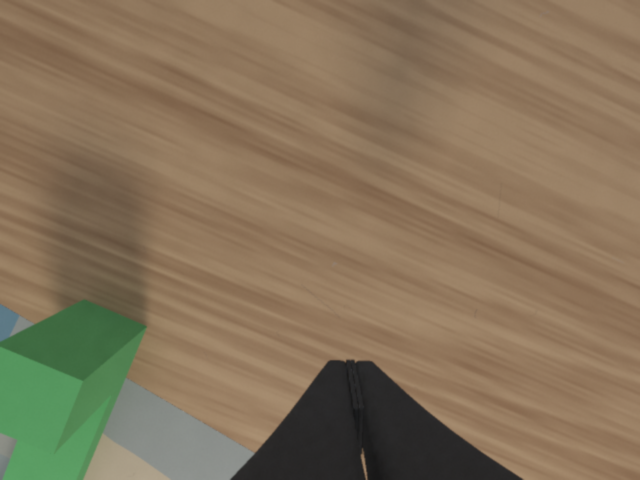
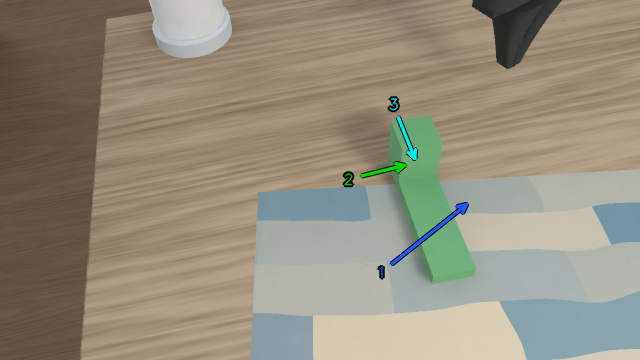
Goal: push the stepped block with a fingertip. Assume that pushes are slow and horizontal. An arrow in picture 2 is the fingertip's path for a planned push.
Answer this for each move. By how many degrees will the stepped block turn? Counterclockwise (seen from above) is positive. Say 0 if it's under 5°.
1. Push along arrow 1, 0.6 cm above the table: 57
